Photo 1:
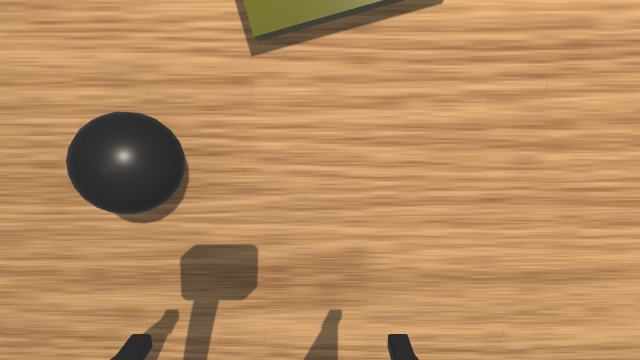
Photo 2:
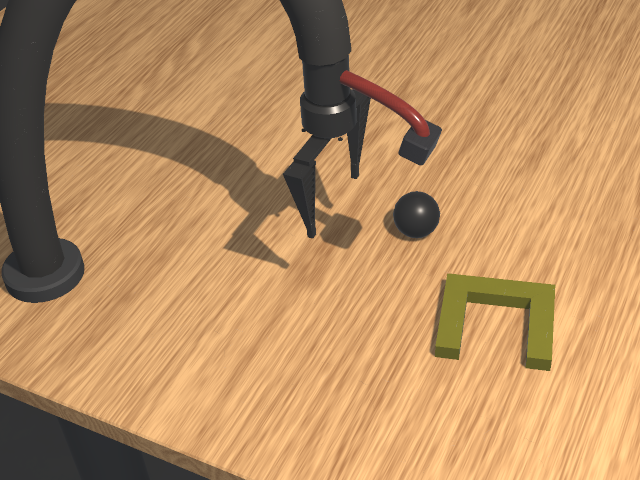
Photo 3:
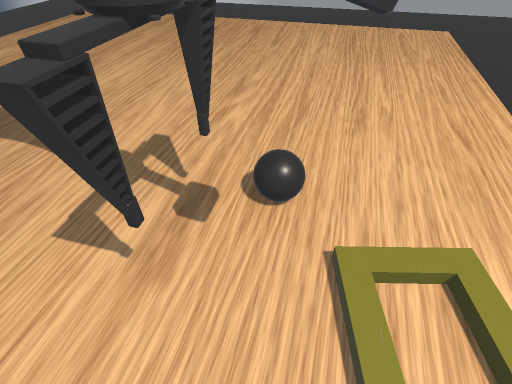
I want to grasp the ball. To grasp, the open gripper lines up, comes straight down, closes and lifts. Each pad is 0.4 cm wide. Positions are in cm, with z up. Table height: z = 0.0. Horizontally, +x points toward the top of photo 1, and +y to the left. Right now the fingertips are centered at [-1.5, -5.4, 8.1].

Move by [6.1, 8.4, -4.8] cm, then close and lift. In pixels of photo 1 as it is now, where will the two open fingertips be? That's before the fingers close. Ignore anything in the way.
[17, 171] and [211, 171]

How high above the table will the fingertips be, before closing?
3.3 cm

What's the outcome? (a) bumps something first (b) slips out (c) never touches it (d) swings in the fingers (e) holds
e
